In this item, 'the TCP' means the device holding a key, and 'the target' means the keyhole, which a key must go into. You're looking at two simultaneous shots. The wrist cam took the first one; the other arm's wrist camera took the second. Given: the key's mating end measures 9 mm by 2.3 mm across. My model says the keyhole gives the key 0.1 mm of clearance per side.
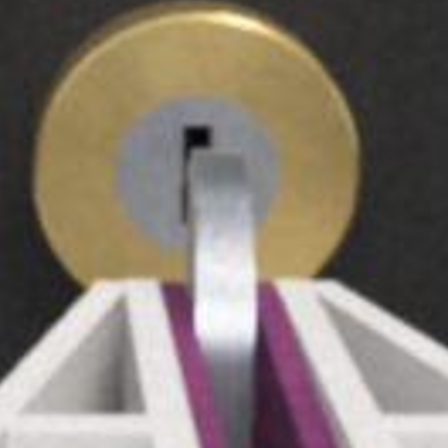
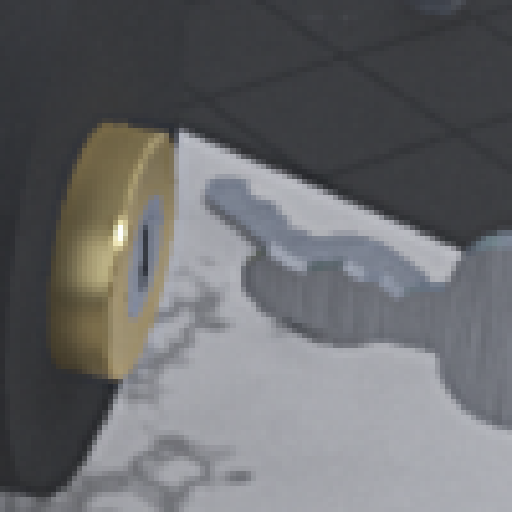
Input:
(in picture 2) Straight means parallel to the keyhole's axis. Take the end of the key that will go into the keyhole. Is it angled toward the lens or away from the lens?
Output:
Away from the lens

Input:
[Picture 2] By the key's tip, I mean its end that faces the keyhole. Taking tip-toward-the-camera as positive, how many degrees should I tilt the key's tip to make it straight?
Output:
4 degrees

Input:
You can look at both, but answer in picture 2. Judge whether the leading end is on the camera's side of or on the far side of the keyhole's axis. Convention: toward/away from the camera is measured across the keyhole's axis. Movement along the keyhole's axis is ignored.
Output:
camera's side

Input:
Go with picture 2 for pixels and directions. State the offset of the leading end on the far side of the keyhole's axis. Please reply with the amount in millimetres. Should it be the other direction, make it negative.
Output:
-1

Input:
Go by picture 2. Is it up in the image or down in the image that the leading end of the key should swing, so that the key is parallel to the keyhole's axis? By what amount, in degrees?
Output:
1 degree down
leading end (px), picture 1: [201, 203]
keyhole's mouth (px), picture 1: [197, 174]
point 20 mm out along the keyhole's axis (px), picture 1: [218, 242]
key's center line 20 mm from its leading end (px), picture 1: [208, 276]
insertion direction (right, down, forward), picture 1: [-0.01, -0.18, 0.98]
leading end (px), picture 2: [243, 273]
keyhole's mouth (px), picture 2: [144, 257]
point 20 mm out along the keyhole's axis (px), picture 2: [310, 289]
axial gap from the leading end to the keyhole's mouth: 12 mm
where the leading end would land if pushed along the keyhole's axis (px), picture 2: [143, 253]
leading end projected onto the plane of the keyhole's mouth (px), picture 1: [189, 164]

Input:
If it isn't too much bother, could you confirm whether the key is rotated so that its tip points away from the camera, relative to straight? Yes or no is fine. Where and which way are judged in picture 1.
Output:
Yes
